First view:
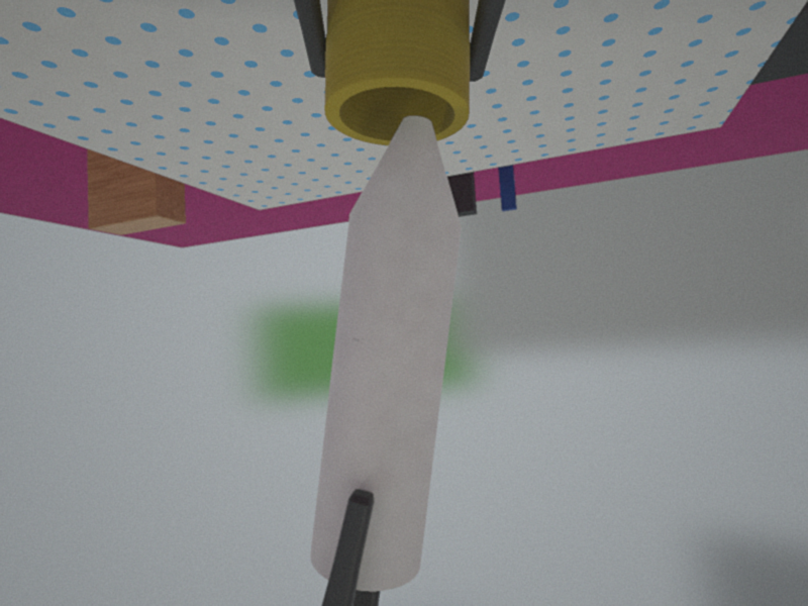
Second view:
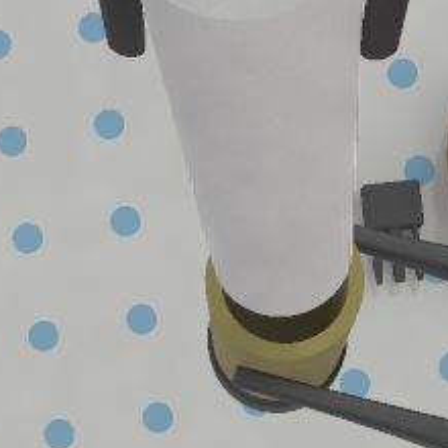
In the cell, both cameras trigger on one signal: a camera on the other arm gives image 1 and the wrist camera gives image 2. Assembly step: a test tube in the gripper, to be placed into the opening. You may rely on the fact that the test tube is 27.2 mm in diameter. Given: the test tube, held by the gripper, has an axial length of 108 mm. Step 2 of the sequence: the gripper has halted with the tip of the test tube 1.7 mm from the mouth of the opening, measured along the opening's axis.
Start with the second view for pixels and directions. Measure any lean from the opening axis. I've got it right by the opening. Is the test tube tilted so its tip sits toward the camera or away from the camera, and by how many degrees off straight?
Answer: Tip toward the camera, 6.4°
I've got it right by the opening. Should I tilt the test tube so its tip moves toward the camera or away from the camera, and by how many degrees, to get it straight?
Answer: Tip away from the camera, 6.4°
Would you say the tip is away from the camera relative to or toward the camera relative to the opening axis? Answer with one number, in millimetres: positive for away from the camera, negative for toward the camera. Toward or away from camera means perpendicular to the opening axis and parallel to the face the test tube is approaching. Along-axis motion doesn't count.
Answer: -5.0
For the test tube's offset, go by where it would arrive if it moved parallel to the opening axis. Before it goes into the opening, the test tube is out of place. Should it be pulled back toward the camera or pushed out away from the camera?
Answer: Pushed out
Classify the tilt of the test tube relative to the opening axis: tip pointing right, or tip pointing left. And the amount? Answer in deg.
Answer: Right, 5.9°
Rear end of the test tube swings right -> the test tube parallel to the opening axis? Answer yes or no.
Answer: Yes
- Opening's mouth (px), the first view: [397, 117]
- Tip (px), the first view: [417, 121]
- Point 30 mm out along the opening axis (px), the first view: [395, 237]
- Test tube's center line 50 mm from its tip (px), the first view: [393, 325]
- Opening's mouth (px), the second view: [285, 280]
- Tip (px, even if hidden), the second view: [287, 301]
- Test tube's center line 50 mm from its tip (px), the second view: [274, 182]
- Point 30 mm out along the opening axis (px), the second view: [291, 232]
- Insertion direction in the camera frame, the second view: [-0.02, 0.10, 0.99]
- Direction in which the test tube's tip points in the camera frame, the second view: [0.07, 0.22, 0.97]
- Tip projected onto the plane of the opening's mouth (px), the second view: [287, 303]
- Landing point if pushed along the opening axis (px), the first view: [417, 114]
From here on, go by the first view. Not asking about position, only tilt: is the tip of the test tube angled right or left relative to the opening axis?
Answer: Right
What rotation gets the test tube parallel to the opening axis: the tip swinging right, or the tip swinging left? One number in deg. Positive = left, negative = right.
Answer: 6.0
